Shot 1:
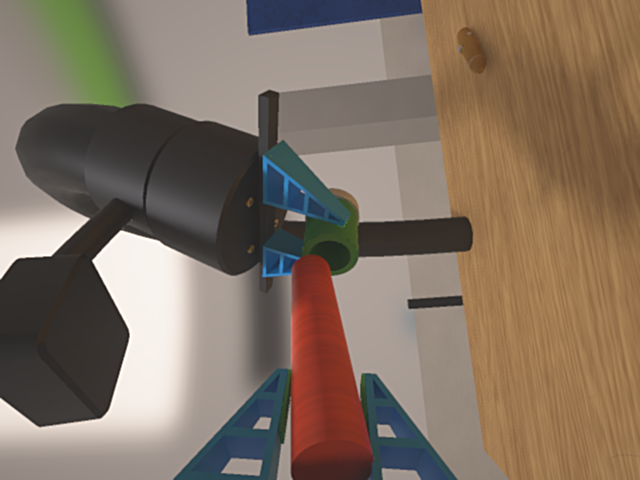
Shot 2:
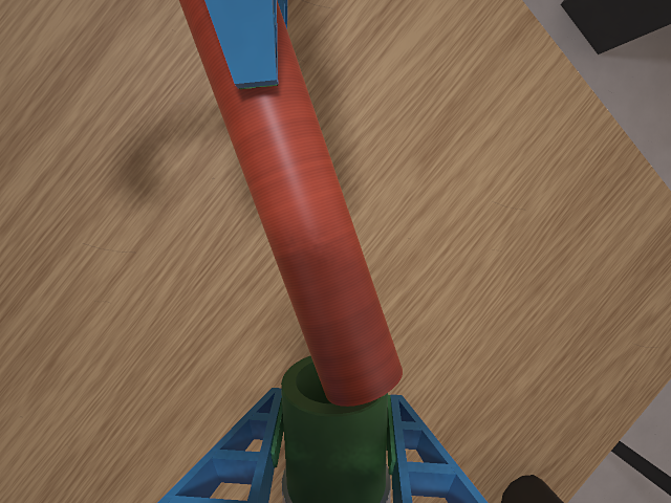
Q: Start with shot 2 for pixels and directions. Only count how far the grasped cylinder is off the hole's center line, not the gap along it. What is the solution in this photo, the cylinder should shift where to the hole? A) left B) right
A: A

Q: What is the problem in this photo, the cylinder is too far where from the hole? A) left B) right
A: B

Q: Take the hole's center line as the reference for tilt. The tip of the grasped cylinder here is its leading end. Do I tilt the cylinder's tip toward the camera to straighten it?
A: No.

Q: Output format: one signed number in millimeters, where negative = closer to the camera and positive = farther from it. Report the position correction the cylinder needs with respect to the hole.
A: 8.8

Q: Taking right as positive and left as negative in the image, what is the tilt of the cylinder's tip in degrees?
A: 19°

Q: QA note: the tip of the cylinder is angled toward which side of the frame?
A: Right

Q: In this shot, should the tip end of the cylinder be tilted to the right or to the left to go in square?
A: It should be tilted to the left.
